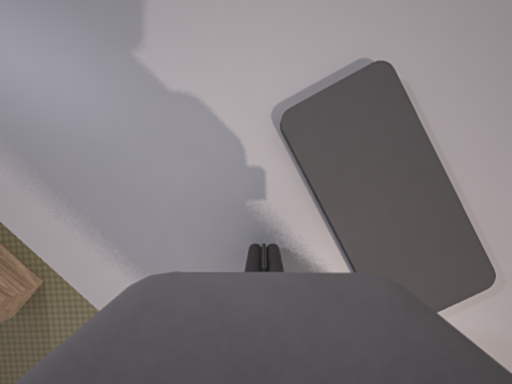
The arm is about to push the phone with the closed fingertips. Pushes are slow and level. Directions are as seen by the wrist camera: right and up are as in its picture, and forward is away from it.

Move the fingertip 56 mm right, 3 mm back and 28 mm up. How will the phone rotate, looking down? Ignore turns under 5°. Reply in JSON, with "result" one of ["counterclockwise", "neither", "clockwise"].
{"result": "neither"}

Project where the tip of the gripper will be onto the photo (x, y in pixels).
(360, 212)

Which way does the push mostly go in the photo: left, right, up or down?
right

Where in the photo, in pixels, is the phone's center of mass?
(384, 198)

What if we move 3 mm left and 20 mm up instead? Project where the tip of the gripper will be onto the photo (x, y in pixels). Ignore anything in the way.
(259, 225)
